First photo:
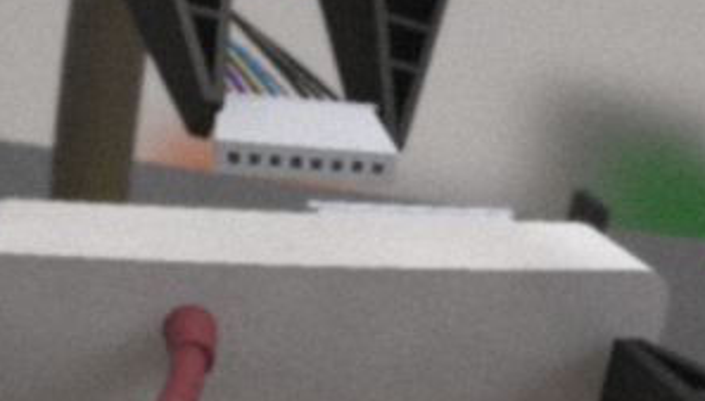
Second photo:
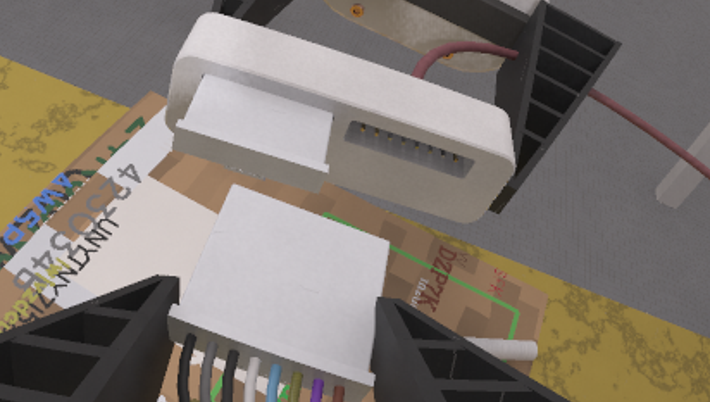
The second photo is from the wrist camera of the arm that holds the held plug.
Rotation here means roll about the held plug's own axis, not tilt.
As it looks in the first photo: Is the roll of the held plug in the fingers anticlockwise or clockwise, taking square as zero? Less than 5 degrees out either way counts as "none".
anticlockwise
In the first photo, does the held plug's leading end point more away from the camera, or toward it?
toward
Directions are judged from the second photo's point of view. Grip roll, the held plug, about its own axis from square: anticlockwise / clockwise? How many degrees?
11 degrees clockwise
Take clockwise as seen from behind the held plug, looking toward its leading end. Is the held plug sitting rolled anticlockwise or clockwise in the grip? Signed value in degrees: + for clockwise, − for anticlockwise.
11
